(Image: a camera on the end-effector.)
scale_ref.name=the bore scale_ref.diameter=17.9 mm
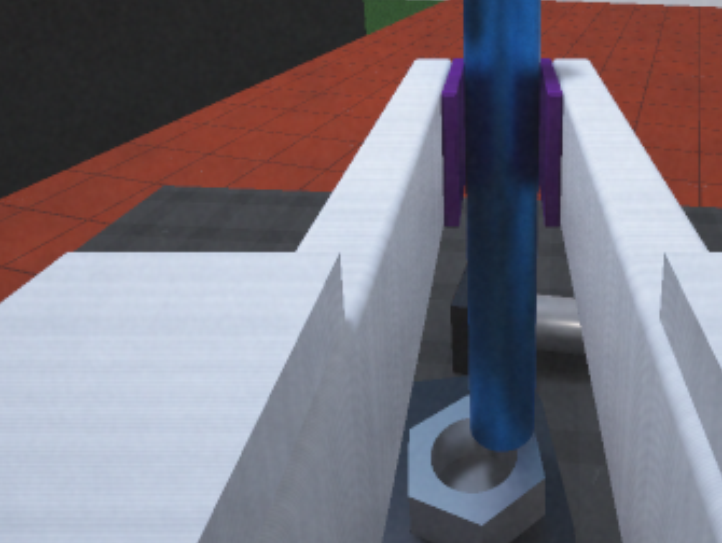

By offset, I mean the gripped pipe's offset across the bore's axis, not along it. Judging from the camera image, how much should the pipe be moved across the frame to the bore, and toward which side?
6 mm toward the left
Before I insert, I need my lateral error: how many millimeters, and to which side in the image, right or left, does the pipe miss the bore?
6 mm, right
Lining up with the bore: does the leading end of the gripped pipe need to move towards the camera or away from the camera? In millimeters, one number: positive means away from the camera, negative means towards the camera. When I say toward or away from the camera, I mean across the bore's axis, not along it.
-6
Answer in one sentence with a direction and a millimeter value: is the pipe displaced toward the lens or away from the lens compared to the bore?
It is displaced 6 mm away from the lens.
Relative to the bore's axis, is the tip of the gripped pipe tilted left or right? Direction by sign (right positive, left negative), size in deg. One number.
-1
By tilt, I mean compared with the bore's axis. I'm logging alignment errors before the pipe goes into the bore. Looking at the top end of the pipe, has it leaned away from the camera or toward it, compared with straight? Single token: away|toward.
away
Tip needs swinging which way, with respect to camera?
Away from the camera.
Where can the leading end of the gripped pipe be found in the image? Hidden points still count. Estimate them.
(502, 424)
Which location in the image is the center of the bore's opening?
(474, 452)
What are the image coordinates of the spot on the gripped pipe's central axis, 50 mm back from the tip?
(502, 214)
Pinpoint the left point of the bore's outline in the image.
(430, 454)
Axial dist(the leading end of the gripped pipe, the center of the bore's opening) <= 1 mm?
Yes
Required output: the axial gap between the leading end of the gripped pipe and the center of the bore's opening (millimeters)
0 mm
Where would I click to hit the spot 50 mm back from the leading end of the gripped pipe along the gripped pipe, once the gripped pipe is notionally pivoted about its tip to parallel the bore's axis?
(499, 220)
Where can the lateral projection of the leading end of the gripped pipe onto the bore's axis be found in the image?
(474, 450)
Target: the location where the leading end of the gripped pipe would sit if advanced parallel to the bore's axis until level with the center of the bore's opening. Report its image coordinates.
(502, 426)
